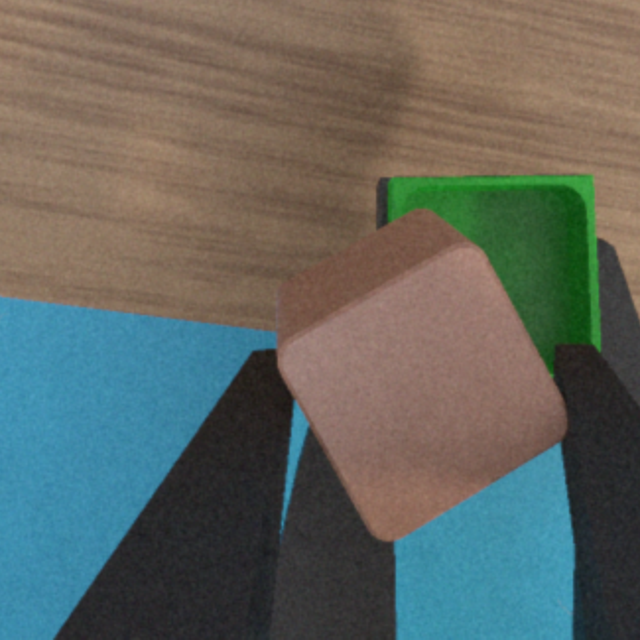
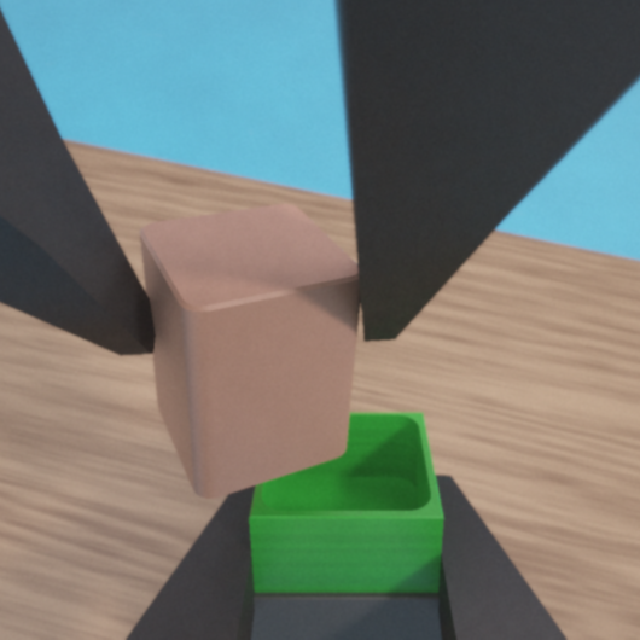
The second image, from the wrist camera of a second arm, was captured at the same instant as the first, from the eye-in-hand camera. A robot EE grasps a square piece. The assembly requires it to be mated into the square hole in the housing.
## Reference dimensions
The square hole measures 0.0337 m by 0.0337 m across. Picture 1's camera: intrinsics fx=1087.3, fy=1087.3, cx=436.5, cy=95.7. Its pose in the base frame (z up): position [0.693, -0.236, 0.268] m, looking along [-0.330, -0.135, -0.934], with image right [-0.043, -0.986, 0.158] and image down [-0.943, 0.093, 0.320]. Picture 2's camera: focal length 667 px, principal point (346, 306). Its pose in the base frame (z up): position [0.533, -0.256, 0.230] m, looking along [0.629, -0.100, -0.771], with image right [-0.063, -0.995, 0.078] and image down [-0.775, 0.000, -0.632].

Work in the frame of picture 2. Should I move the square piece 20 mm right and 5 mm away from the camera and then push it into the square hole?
Not yet. Swing the square piece's tail end 3° left and 9° away from the camera, pivoting on its leading end. Roll it 28° clockwise, as seen from its tail end. Then make that move, and push it straight in.
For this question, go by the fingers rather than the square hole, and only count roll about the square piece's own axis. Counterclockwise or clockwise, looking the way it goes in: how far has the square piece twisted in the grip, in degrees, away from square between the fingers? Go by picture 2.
counterclockwise, 28 degrees
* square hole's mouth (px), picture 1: (496, 279)
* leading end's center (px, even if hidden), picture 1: (392, 324)
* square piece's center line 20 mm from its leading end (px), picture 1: (408, 354)
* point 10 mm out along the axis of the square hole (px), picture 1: (504, 280)
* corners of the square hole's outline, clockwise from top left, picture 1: (400, 186), (585, 183), (593, 373), (403, 378)
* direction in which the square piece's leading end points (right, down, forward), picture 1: [-0.15, -0.01, 0.99]
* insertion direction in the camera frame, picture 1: [-0.08, 0.15, 0.99]
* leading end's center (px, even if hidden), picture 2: (249, 426)
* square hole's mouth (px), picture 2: (346, 457)
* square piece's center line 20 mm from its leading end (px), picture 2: (249, 345)
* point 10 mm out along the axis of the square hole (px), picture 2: (346, 418)
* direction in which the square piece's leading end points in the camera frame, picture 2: [-0.07, 0.84, 0.54]
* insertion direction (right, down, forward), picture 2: [0.00, 0.92, 0.40]
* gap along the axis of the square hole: 12 mm
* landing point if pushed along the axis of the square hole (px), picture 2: (253, 477)
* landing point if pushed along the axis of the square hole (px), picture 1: (389, 320)
